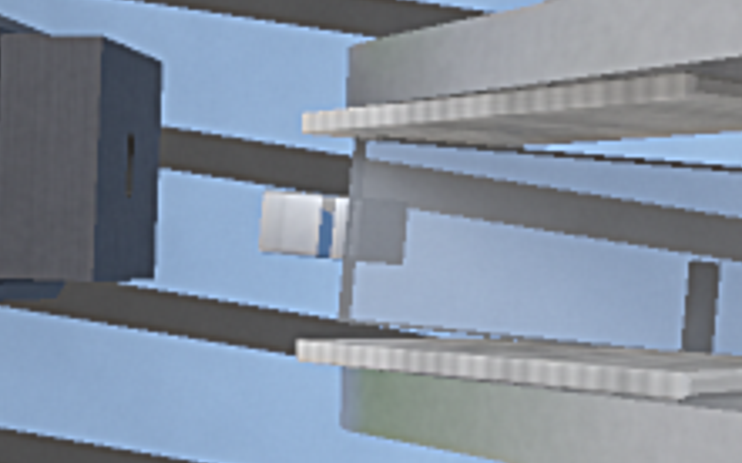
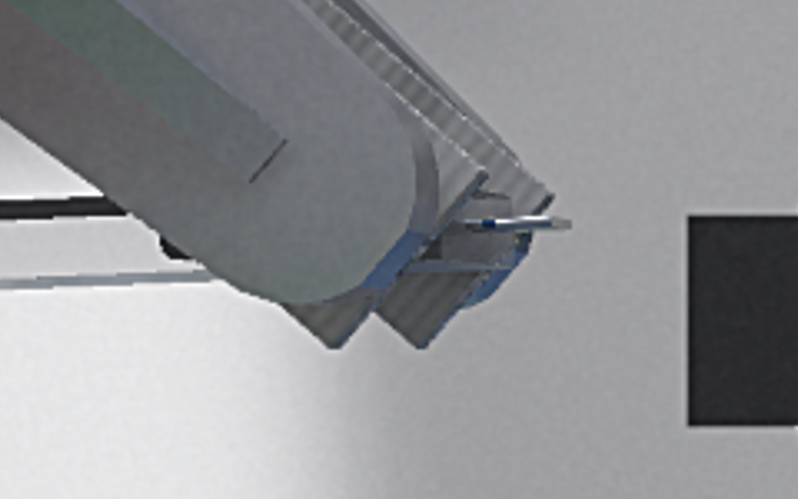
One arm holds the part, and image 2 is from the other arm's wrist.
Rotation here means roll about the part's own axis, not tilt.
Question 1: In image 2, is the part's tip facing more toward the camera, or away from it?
Toward
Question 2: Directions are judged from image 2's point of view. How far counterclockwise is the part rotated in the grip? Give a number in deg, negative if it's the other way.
0
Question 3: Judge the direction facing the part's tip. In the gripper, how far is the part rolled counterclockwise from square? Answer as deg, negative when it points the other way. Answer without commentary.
0
